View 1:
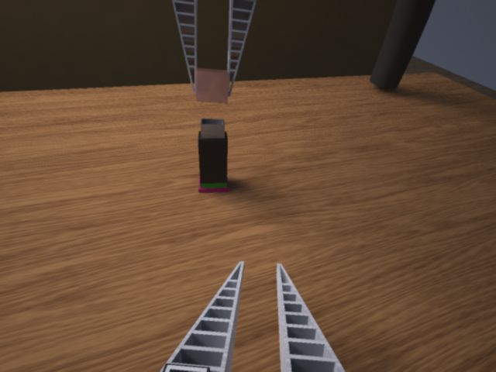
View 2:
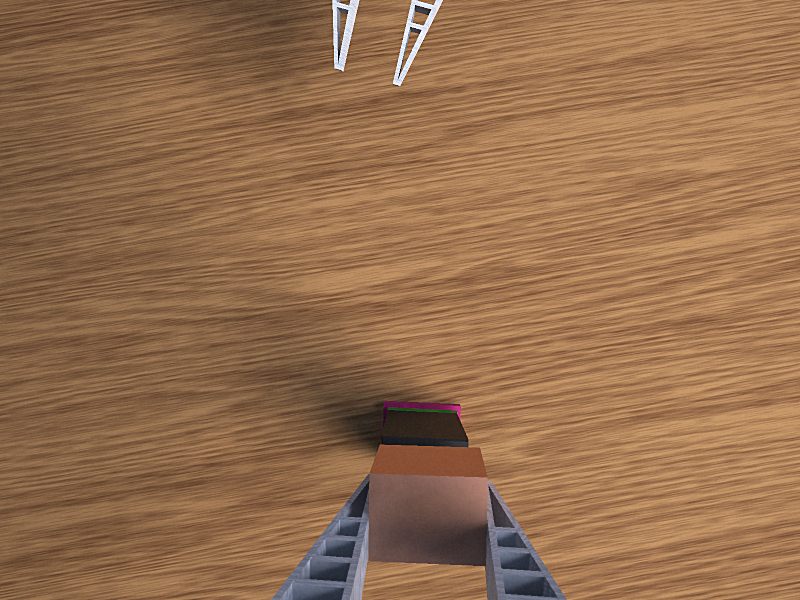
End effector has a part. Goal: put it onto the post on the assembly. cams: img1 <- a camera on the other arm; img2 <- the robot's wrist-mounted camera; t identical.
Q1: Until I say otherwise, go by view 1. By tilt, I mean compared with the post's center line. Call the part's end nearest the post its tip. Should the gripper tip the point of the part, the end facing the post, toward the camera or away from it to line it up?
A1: Away from it
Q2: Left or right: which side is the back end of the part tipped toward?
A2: Right
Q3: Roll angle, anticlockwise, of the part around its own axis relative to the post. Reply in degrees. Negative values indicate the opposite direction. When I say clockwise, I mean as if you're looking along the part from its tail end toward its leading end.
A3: 1.7
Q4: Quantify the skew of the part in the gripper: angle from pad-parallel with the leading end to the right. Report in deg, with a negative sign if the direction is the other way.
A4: 0.0
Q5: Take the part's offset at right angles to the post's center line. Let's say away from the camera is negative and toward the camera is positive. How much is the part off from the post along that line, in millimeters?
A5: +8.5 mm
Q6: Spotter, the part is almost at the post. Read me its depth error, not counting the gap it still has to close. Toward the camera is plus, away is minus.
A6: +8.5 mm
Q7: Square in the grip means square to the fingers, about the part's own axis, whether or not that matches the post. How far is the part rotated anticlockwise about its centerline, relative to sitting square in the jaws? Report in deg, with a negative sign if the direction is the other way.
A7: 1.7
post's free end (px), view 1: [212, 121]
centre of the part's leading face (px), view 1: [211, 99]
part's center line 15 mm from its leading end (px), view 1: [212, 84]
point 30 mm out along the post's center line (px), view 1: [212, 94]
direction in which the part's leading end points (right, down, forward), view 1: [-0.10, 0.86, 0.51]
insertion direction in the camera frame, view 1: [-0.06, 0.83, 0.55]
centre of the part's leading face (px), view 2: [429, 483]
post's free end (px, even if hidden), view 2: [424, 485]
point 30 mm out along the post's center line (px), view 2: [426, 514]
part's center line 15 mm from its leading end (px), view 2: [428, 500]
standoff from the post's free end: 26.4 mm
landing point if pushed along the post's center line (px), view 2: [427, 461]
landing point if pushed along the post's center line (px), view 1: [212, 124]
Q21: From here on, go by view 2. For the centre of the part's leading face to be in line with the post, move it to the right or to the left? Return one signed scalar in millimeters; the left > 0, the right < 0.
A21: 1.6
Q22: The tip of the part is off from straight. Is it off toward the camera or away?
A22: toward
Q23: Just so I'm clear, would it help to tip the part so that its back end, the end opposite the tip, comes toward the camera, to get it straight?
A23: Yes
